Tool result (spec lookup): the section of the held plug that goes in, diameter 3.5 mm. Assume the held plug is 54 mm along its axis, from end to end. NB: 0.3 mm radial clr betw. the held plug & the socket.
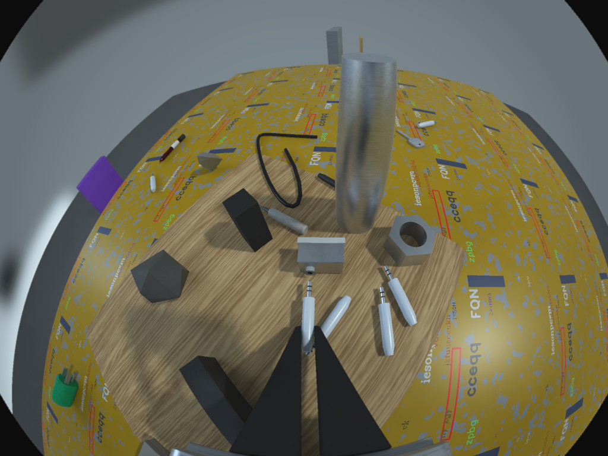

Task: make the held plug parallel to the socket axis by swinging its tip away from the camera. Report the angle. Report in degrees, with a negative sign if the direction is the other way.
-2
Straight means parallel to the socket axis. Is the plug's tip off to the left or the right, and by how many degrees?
The left, 2°
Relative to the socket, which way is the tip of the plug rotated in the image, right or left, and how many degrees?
Left, 2 degrees
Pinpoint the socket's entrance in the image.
(309,272)
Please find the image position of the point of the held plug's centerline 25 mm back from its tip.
(308,312)
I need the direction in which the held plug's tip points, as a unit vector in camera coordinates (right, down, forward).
[0.05, -0.81, 0.59]
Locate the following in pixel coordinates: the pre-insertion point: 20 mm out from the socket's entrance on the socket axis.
(308,297)
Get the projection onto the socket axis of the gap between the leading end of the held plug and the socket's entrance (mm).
6.2
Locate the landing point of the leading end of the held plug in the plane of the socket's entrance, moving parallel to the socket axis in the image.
(310,273)
